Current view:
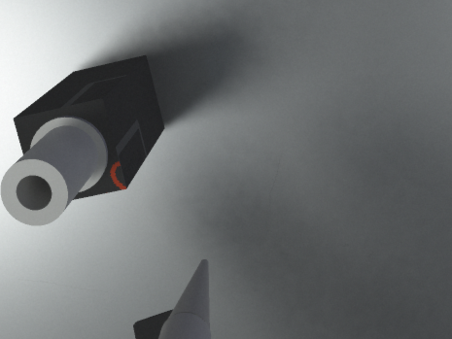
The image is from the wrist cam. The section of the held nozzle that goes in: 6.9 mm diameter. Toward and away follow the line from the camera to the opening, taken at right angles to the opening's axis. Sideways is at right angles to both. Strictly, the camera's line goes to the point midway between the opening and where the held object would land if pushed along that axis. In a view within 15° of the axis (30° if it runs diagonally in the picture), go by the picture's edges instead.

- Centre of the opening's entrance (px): [33, 192]
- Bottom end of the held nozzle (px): [204, 262]
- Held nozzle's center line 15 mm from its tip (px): [196, 295]
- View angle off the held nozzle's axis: 21 degrees
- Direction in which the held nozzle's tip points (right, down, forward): [0.13, -0.24, 0.96]
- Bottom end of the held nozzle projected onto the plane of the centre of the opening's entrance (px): [220, 210]

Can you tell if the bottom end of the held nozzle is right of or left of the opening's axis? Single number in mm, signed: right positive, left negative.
+34.3

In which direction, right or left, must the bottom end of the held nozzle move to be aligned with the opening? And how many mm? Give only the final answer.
34.3 mm left

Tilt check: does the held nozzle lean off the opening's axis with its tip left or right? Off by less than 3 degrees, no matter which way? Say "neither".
neither
